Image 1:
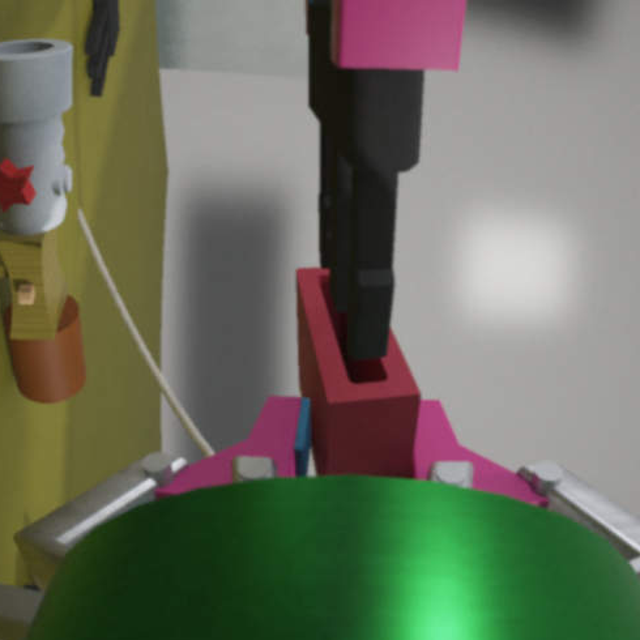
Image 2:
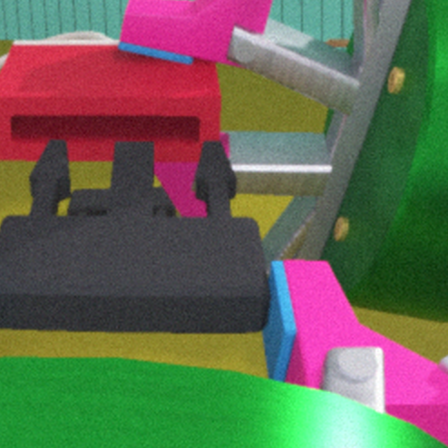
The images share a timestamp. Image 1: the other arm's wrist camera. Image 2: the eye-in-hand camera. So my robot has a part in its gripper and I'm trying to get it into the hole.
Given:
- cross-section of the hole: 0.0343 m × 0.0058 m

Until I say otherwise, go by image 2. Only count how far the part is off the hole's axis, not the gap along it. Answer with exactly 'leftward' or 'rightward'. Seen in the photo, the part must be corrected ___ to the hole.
leftward

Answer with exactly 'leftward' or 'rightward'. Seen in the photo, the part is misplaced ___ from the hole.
rightward

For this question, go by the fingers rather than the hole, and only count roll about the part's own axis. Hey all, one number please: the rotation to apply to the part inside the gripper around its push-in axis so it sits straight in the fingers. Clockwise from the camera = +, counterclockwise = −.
4°

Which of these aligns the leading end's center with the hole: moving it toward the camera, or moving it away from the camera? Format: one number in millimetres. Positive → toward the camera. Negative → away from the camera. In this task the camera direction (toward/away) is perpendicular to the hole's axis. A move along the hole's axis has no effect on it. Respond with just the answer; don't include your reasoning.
0.5
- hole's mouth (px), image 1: (348, 320)
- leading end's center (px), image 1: (348, 302)
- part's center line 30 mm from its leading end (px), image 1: (353, 103)
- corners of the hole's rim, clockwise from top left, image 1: (316, 275), (346, 273), (389, 380), (349, 384)
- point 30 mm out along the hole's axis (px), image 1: (352, 141)
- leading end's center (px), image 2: (134, 152)
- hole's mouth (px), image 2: (104, 129)
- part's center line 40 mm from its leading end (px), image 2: (125, 295)
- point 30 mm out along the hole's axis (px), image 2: (92, 220)
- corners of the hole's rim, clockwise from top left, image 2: (9, 115), (200, 115), (199, 144), (12, 143)
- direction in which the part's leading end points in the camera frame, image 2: [0.06, -0.45, 0.89]
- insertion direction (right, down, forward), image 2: [0.06, -0.45, 0.89]
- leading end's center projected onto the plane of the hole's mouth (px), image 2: (135, 135)
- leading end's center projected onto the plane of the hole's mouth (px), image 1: (347, 339)
